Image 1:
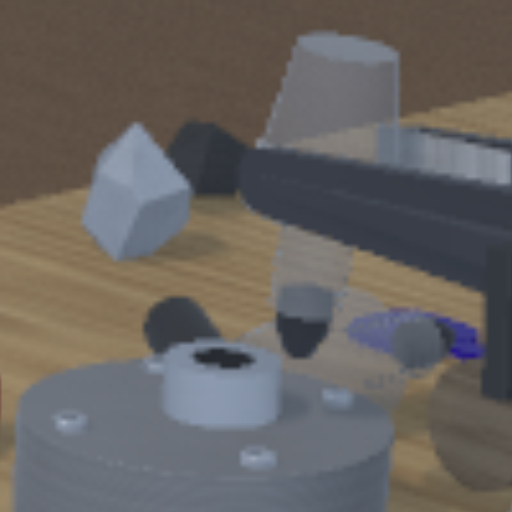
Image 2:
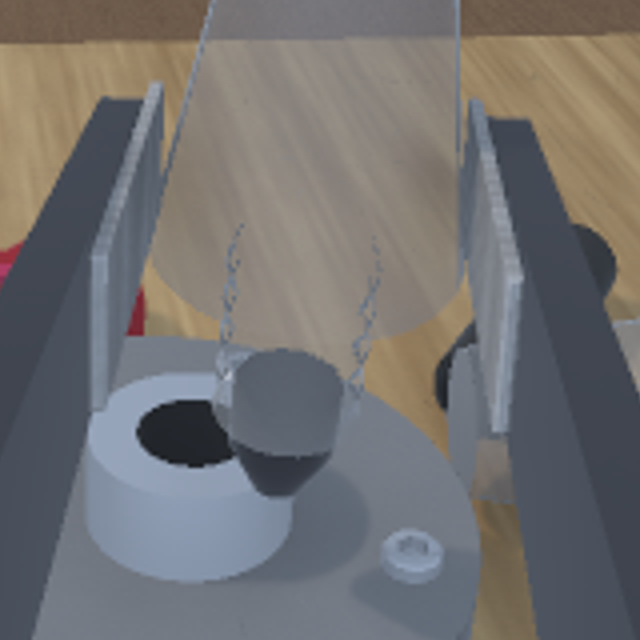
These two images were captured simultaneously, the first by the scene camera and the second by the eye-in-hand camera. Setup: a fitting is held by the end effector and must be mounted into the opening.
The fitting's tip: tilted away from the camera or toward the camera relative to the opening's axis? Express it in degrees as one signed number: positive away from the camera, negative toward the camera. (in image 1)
3
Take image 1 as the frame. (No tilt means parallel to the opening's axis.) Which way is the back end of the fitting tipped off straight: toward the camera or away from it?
The back end is tipped toward the camera.
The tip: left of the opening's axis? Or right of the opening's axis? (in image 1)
Right
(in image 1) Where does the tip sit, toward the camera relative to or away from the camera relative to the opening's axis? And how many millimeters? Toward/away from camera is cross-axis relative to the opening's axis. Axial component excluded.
Toward, 3.0 mm
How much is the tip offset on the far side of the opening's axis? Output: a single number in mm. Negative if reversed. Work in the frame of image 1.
-3.0
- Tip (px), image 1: [297, 353]
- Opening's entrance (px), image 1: [223, 358]
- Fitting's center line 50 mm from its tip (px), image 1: [338, 110]
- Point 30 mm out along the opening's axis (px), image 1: [233, 211]
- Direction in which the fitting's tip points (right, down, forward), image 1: [-0.14, 0.91, 0.38]
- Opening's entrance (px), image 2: [193, 432]
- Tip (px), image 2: [276, 480]
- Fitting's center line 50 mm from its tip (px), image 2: [330, 56]
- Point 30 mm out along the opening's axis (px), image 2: [207, 192]
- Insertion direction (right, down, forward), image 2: [-0.08, 0.92, 0.38]
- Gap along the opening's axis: 3.0 mm
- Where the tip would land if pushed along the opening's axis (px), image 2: [274, 503]
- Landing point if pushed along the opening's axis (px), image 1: [296, 368]
